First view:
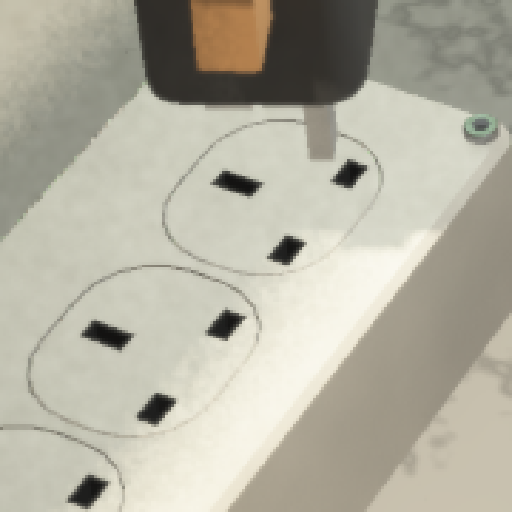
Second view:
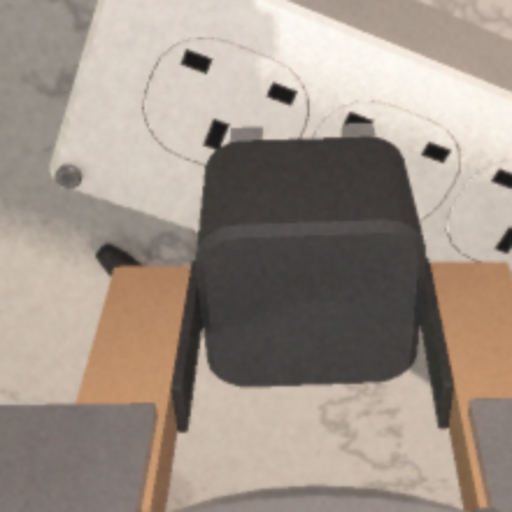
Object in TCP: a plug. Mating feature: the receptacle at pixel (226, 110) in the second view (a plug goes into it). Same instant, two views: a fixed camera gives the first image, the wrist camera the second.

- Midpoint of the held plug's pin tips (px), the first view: (275, 103)
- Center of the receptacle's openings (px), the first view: (273, 196)
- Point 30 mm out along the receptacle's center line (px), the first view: (260, 68)
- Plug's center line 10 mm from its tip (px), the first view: (269, 59)
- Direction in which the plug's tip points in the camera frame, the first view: [0.04, 0.78, 0.62]
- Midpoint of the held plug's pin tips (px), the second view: (302, 172)
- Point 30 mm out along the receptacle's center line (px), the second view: (216, 174)
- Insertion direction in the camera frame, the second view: [0.00, -0.59, 0.81]
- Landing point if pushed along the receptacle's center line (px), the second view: (302, 88)
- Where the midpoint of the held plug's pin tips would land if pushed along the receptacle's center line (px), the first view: (291, 270)
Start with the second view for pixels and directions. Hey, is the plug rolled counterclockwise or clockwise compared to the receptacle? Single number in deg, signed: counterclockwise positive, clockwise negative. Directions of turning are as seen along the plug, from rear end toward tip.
24
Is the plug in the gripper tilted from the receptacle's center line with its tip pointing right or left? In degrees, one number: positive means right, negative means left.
-2
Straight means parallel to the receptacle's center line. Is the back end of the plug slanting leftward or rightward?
It slants rightward.
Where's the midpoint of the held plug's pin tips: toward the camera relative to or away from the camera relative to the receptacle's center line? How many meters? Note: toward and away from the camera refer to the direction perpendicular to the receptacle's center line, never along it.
Toward, 0.0076 m
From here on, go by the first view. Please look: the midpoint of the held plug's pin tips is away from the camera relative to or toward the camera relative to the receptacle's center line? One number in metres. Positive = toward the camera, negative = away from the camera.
0.0197
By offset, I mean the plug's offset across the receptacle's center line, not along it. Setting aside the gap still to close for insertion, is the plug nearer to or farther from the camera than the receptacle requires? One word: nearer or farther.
nearer
